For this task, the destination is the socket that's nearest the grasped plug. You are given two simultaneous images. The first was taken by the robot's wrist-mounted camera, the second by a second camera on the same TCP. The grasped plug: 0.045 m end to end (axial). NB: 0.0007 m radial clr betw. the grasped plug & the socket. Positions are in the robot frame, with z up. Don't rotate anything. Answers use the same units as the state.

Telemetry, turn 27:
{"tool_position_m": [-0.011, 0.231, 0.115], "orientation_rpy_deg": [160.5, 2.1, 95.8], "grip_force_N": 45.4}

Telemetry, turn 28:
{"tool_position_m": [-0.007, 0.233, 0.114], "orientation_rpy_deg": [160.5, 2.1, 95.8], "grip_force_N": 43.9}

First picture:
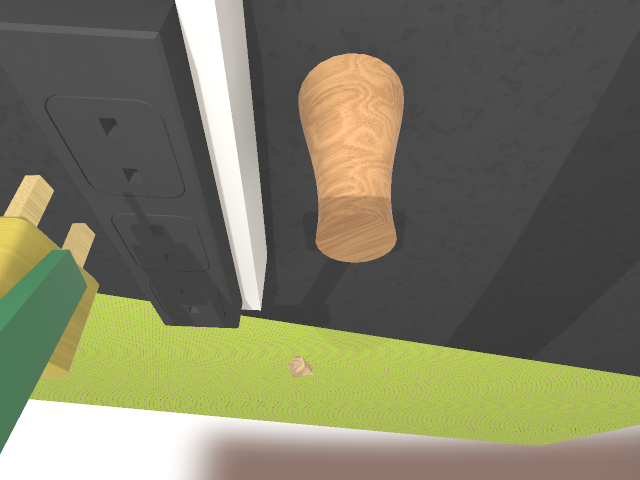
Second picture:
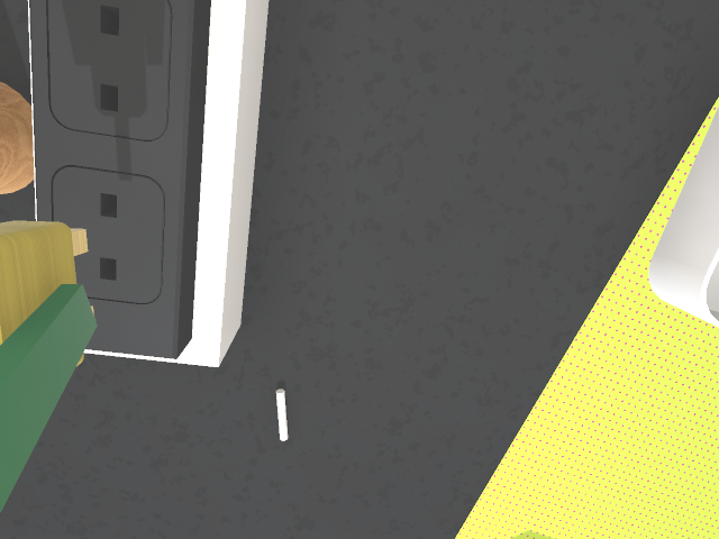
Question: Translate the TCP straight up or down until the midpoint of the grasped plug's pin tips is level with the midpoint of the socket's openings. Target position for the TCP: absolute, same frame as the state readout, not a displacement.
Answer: [-0.007, 0.233, 0.085]
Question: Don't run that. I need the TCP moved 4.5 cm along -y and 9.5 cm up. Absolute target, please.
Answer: [-0.007, 0.188, 0.209]
